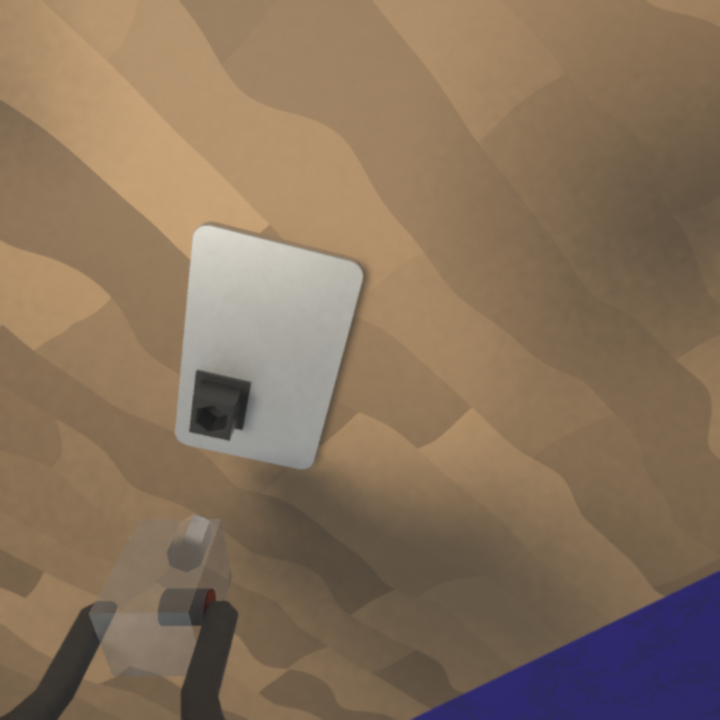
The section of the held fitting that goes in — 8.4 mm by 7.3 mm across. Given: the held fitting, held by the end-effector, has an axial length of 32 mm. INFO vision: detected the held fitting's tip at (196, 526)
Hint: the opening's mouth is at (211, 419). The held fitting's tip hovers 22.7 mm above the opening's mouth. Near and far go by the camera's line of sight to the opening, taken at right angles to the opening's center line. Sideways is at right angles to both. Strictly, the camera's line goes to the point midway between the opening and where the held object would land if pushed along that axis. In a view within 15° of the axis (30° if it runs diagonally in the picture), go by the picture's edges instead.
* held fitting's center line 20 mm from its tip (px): (169, 594)
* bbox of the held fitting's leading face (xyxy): [182, 515, 211, 537]
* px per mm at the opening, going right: 3.7
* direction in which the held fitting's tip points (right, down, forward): [0.01, -0.45, 0.89]
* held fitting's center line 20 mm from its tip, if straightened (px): (168, 597)
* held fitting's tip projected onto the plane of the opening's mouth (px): (221, 466)

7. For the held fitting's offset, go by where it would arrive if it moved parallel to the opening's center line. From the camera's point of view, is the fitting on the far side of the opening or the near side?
The far side

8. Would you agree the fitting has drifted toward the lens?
No

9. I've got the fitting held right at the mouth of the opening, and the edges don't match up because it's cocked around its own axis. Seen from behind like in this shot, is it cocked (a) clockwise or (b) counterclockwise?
b

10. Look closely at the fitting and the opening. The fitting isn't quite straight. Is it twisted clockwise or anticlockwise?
anticlockwise

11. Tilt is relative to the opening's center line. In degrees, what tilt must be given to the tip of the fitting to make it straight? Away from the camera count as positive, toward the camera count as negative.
-2.9°

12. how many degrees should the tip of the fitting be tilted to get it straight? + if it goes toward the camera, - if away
+2.9°
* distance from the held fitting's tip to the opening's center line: 16.8 mm
